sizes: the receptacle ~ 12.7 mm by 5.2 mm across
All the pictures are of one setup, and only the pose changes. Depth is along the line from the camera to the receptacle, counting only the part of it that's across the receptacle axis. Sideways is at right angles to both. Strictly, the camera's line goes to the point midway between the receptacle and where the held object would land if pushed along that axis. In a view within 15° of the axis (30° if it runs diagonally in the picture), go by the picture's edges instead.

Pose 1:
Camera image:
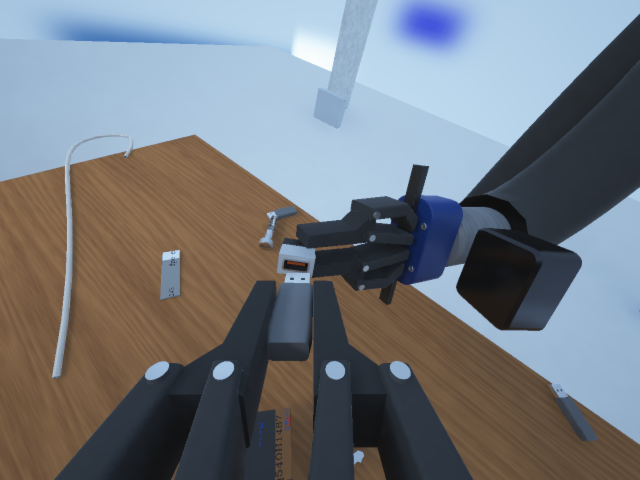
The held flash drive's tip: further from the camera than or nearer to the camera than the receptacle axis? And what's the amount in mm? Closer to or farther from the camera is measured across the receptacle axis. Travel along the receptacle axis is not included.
further, 2.5 mm
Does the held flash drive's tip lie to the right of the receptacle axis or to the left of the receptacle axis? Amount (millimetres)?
right, 2.1 mm

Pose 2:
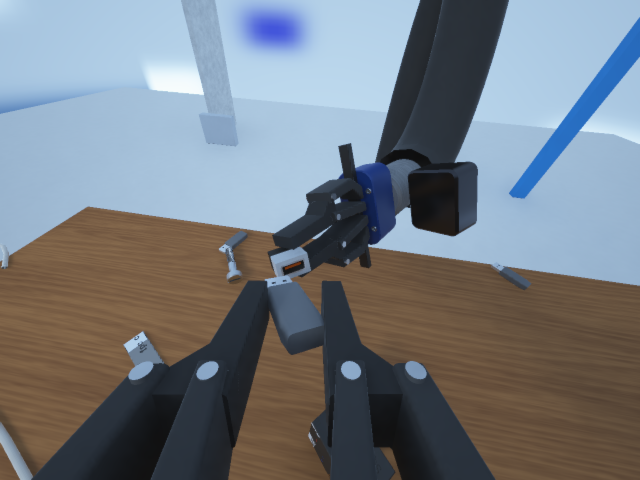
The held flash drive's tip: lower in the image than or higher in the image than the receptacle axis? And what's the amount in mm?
lower, 1.4 mm
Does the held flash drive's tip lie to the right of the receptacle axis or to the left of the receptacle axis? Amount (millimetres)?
left, 12.1 mm

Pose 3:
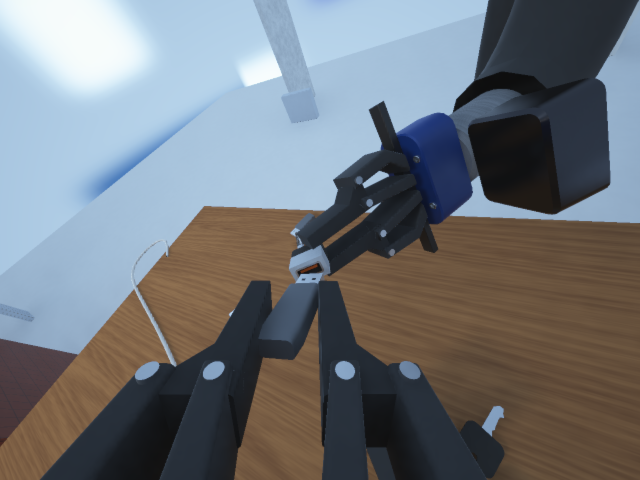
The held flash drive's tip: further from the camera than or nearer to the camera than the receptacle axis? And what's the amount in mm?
further, 0.5 mm
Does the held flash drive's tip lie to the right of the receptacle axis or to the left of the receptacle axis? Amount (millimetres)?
right, 1.6 mm

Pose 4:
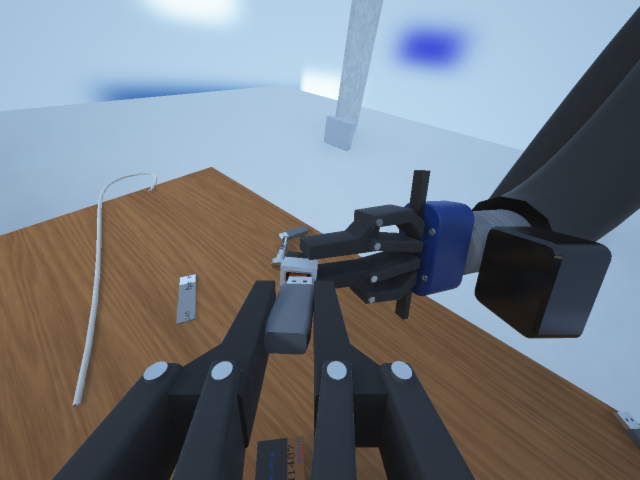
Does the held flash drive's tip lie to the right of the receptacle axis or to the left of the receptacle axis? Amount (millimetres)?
right, 1.8 mm

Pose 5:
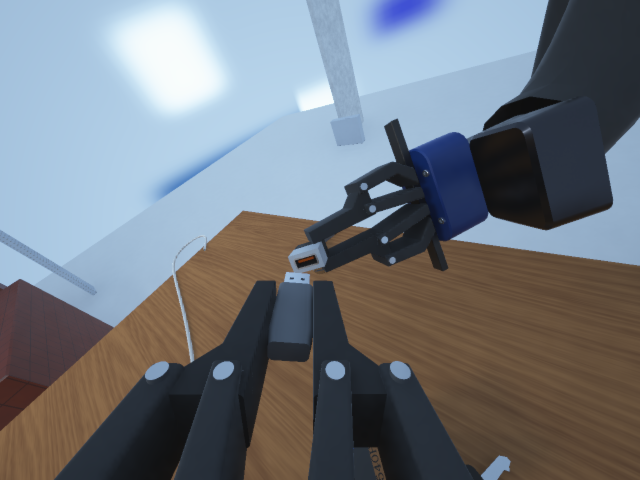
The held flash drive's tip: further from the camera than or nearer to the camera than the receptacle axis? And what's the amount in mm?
further, 1.5 mm

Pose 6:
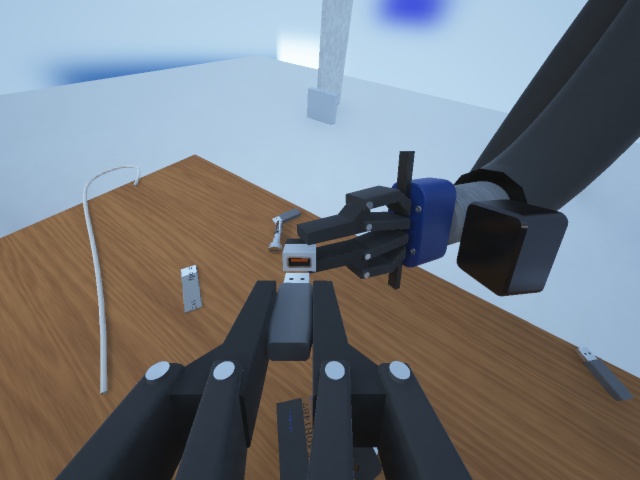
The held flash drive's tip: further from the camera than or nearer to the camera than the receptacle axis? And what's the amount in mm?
0.0 mm
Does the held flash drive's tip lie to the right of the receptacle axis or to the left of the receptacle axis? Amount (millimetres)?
0.0 mm

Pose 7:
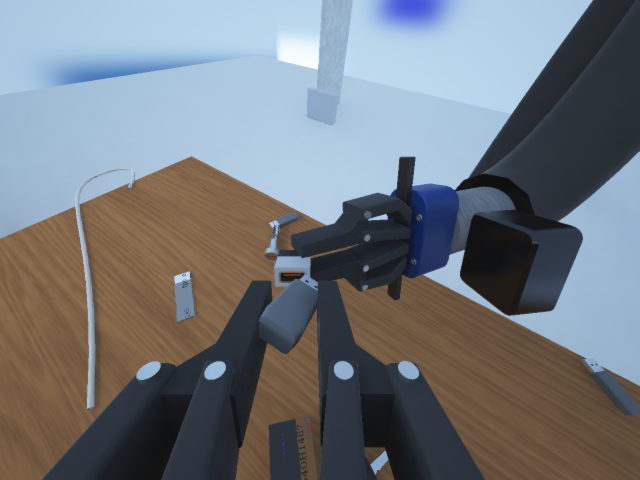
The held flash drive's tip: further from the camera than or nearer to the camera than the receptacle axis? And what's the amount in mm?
nearer, 1.1 mm
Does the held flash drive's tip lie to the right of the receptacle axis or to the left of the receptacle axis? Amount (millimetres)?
right, 10.9 mm
